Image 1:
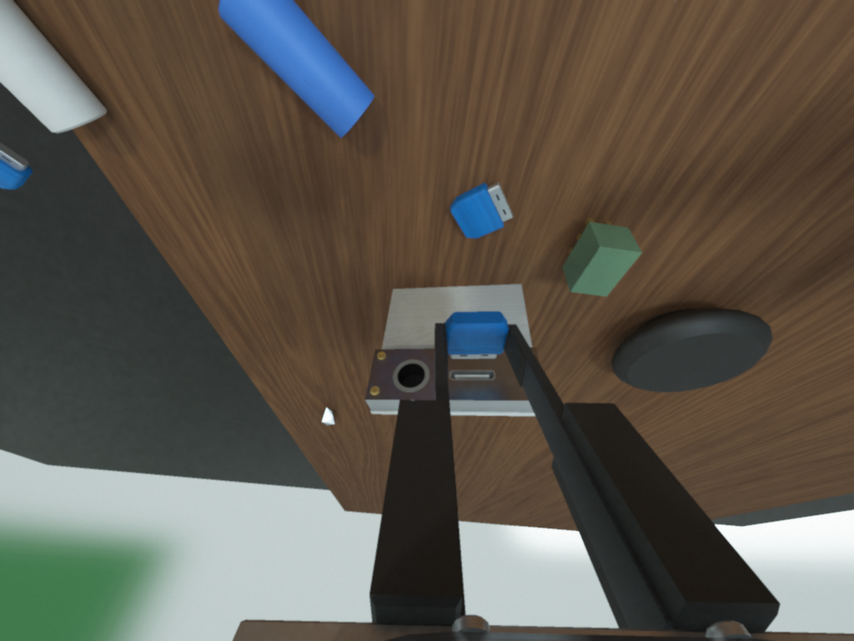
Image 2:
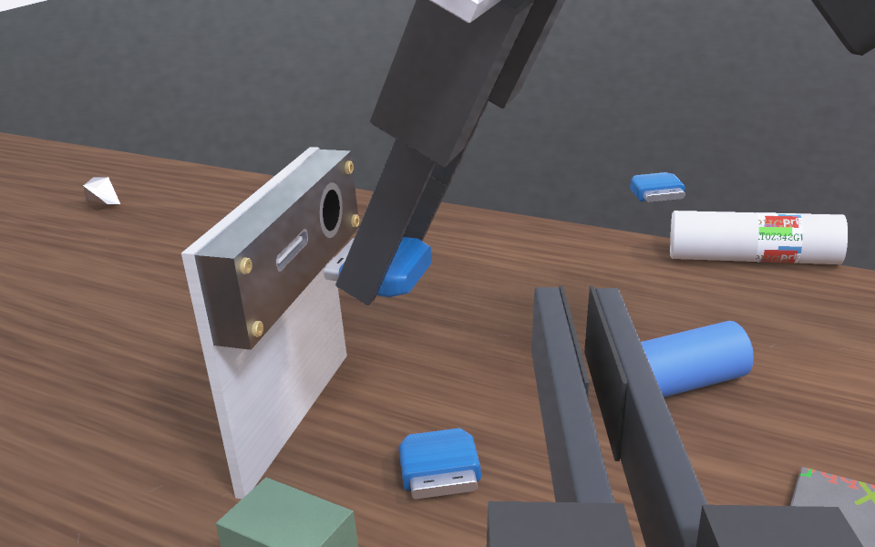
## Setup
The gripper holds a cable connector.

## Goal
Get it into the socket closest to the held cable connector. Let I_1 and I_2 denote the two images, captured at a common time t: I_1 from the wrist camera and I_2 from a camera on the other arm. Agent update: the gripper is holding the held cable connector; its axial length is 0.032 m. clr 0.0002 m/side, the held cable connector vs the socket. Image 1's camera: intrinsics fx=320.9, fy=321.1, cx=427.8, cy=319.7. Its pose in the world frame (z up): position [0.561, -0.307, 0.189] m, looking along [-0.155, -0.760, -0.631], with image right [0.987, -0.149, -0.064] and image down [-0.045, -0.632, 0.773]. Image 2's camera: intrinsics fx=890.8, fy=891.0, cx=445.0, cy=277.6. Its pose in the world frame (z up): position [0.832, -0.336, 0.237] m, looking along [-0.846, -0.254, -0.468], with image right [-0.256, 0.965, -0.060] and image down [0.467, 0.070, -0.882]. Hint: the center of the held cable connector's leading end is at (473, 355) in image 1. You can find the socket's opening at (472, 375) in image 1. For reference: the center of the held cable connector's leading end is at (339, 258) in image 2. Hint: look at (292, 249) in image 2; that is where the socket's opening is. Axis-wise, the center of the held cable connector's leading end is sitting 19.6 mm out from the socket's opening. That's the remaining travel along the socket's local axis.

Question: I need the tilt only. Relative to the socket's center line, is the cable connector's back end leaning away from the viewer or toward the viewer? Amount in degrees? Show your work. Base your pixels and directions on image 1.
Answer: If it were straight, the cable connector would be seen about 33° from end-on
It's seen about 34° from end-on
Its back end leans 34 - 33 = 1° away from the viewer, so its leading end points toward the viewer
Answer: away, 1 degree

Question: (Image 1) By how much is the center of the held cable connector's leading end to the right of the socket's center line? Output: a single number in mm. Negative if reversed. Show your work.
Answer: Leading end at (473, 355), socket at (472, 375)
Gap along the axis ≈ 19.6 mm
Pushed straight in, it lands at (473, 372)
Its miss has a component of 1.7 px to the right
Scale that way ≈ 1.67 px/mm
Offset = 1.7 / 1.67 = 1.0 mm
Answer: 1.0

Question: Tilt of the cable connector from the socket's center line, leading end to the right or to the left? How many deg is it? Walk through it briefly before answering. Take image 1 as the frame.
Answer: Leading end at (473, 355)
30 mm back along its center line: (477, 320)
If it were straight, that would be at (472, 321)
The difference has a component of 4.6 px to the right
At about 2.07 px/mm, that's 4.6 / 2.07 = 2.2 mm
Its back end leans asin(2.2 / 30) = 4° that way, so its leading end points to the left
Answer: left, 4 degrees

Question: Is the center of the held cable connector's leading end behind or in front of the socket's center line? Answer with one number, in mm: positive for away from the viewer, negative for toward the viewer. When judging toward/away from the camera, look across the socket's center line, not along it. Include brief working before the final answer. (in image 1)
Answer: Image 1: leading end at (473, 355), socket at (472, 375)
Image 2: leading end at (339, 258), socket at (292, 249)
Let g be the gap along the axis, d the offset away from image 1's camera, and s the offset to the right in image 1
s ≈ 1.0 mm
In image 1 it looks 11.0 mm out along the axis: 0.5 g + 0.87 d = 11.0
In image 2 it looks 17.5 mm out along the axis: 0.9 g + 0.21 d - 0.39 s = 17.5
Solving: g = 19.5 mm, d = 1.4 mm
Answer: 1.4
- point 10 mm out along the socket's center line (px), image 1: (471, 366)
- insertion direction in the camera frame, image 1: [0.12, 0.63, 0.76]
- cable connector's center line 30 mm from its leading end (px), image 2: (413, 268)
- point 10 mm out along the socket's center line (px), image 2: (316, 251)
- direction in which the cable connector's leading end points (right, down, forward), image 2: [-0.93, -0.13, 0.33]
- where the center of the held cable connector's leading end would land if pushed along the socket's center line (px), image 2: (292, 254)
